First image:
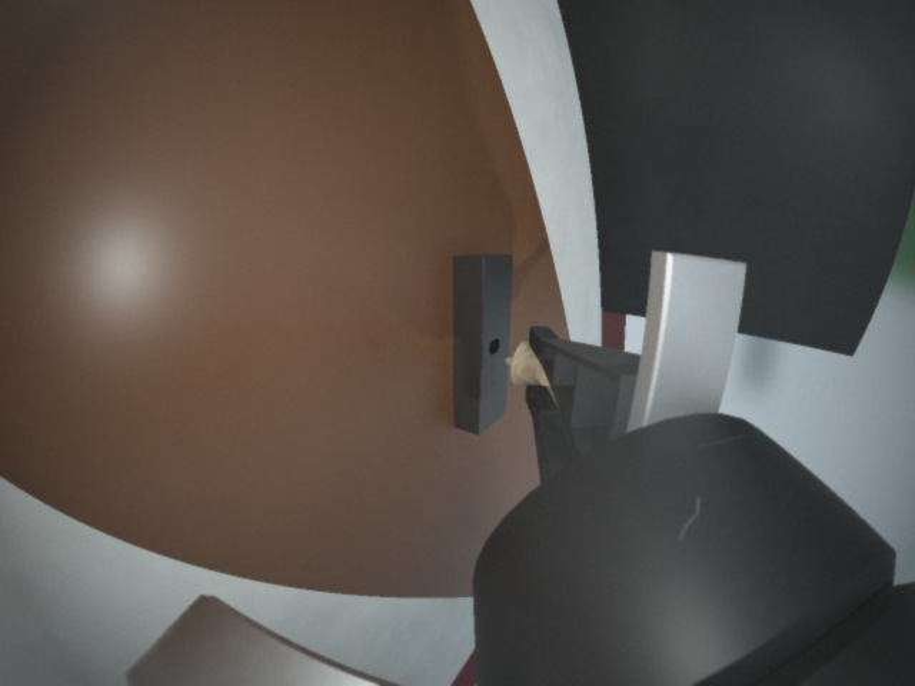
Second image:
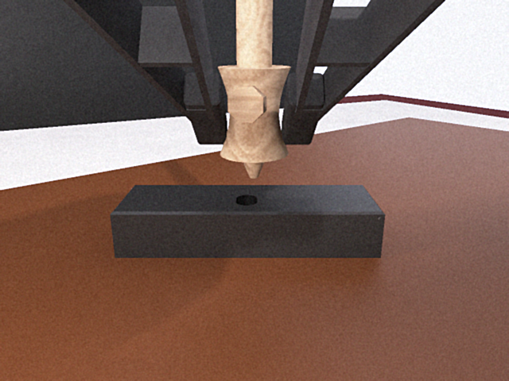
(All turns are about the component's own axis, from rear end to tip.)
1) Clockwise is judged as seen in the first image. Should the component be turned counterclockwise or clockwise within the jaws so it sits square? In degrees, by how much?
12° counterclockwise

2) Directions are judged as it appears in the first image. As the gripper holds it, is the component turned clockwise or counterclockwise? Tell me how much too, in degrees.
12° clockwise

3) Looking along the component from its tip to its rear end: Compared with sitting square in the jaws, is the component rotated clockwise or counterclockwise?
counterclockwise

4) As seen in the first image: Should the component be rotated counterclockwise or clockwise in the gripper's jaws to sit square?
counterclockwise
